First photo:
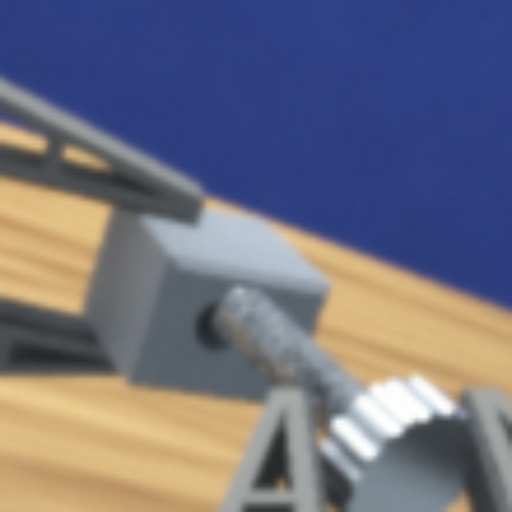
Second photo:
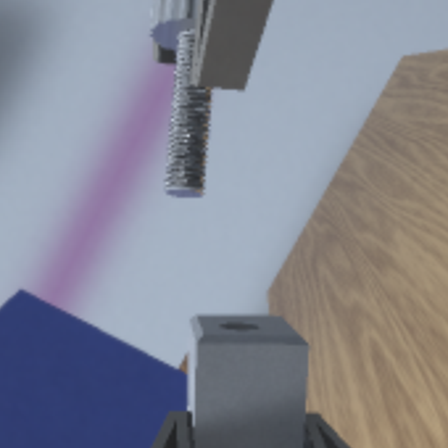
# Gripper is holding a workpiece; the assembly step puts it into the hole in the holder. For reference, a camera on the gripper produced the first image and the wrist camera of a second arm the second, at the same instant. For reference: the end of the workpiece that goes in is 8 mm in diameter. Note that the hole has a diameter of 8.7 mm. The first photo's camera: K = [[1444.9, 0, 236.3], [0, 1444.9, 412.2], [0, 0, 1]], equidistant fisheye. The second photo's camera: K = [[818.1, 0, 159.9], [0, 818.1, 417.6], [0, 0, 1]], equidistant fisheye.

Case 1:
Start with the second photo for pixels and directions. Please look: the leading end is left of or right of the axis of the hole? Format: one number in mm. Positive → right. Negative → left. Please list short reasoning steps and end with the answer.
Leading end at (184, 193), hole at (239, 326)
Gap along the axis ≈ 27.9 mm
Pushed straight in, it lands at (182, 335)
Its miss has a component of 56.7 px left
Scale that way ≈ 4.88 px/mm
Offset = 56.7 / 4.88 = 11.6 mm
Answer: -11.6

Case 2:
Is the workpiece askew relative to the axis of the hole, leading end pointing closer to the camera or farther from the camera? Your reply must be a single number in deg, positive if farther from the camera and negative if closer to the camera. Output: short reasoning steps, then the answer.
If it were straight, the workpiece would be seen about 89° from end-on
It's seen about 102° from end-on
Its back end leans 102 - 89 = 13° farther from the camera, so its leading end points closer to the camera
Answer: -13

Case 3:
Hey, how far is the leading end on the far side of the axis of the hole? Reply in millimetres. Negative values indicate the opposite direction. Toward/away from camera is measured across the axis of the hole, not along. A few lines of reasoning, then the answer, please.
The second photo: leading end at (184, 193), hole at (239, 326)
The first photo: leading end at (239, 311), hole at (220, 326)
Let g be the gap along the axis, d the offset away from the second photo's camera, and s the offset to the right in the second photo
s ≈ -11.6 mm
In the second photo it looks 25.3 mm out along the axis: 0.99 g + 0.17 d + 0.01 s = 25.3
In the first photo it looks 0.1 mm out along the axis: 0.52 g + 0.73 d + 0.45 s = 0.1
Solving: g = 27.8 mm, d = -12.5 mm
Answer: -12.5

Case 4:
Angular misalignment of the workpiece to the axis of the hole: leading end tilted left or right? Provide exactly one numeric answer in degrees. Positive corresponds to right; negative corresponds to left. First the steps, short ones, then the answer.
Leading end at (184, 193)
20 mm back along its center line: (192, 96)
If it were straight, that would be at (185, 91)
The difference has a component of 6.0 px right
At about 5.17 px/mm, that's 6.0 / 5.17 = 1.2 mm
Its back end leans asin(1.2 / 20) = 3° that way, so its leading end points left
Answer: -3
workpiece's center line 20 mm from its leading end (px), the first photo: (321, 389)
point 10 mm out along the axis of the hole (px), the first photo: (242, 352)
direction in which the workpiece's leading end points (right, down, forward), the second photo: [-0.08, 0.99, 0.06]
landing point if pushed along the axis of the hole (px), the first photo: (176, 239)

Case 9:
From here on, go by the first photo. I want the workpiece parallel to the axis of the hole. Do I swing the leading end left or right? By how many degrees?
11 degrees right

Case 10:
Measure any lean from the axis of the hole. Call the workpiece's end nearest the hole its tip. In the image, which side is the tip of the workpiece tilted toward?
Left
